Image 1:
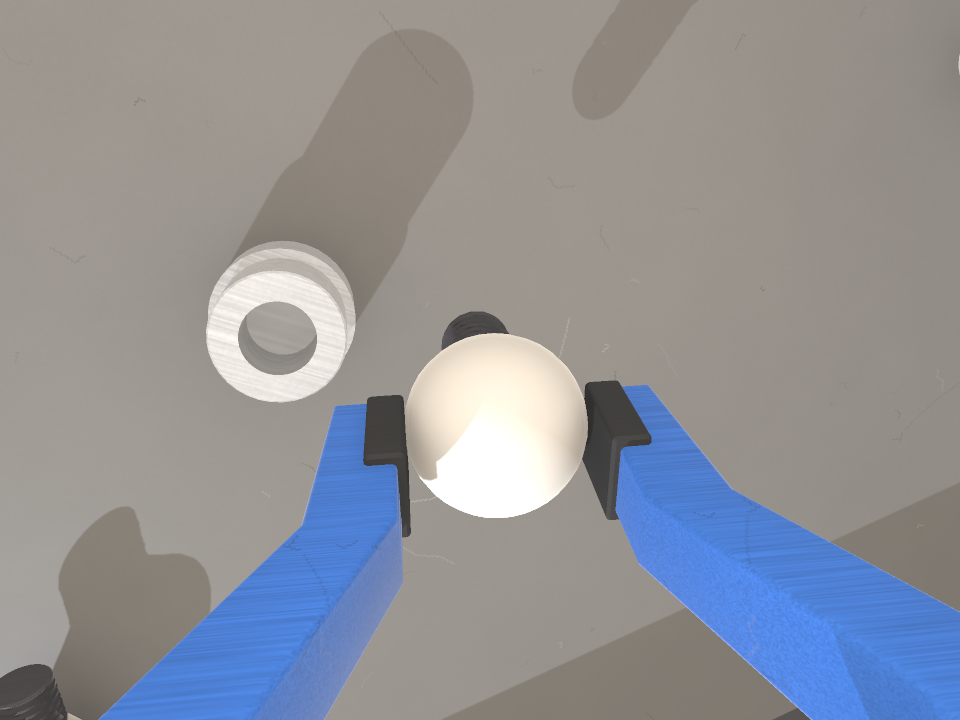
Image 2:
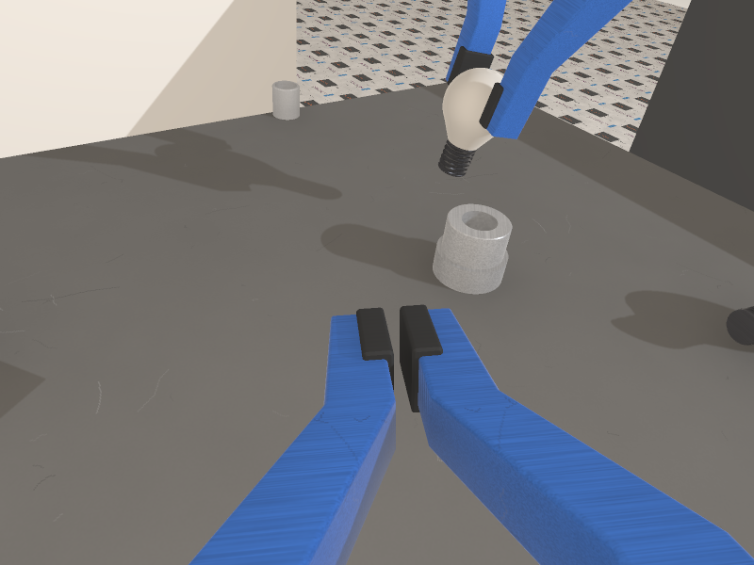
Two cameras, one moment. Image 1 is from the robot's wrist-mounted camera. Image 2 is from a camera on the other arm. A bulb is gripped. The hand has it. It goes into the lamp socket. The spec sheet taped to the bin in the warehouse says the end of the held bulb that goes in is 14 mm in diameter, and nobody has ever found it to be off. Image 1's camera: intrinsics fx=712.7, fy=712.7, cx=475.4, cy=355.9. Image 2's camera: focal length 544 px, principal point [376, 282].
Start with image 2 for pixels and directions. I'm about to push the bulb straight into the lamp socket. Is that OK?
Not yet. Tilt the bulb's rear end 10° left, pivoting on its leading end. Move the bulb 16.5 mm right and 34.9 mm closer to the camera. Then guide it straight in.
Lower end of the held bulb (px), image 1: [475, 341]
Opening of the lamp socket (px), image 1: [278, 338]
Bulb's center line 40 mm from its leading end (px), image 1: [502, 454]
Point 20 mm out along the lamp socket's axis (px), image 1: [269, 370]
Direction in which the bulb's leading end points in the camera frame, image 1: [-0.10, -0.45, 0.89]
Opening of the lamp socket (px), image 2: [479, 220]
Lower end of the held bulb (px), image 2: [451, 169]
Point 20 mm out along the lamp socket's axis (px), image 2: [490, 176]
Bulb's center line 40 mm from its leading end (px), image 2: [485, 86]
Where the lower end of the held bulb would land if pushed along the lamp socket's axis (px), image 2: [450, 174]
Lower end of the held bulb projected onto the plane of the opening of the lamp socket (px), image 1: [472, 337]
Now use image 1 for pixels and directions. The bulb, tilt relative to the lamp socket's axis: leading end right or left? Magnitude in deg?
Right, 6°
